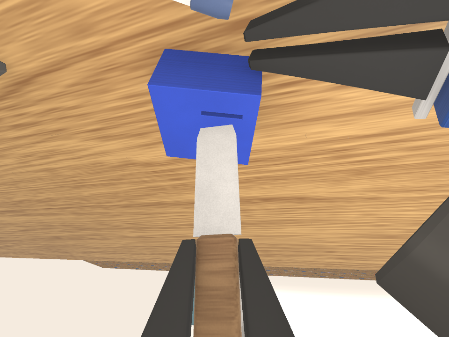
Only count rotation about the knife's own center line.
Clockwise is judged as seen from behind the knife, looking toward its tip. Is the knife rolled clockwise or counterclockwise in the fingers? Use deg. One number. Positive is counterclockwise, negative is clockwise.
+11
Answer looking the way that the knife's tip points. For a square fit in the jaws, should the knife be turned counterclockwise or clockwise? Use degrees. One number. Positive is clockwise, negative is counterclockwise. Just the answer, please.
+11
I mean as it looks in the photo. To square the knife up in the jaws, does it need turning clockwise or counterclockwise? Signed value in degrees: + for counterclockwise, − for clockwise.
-11
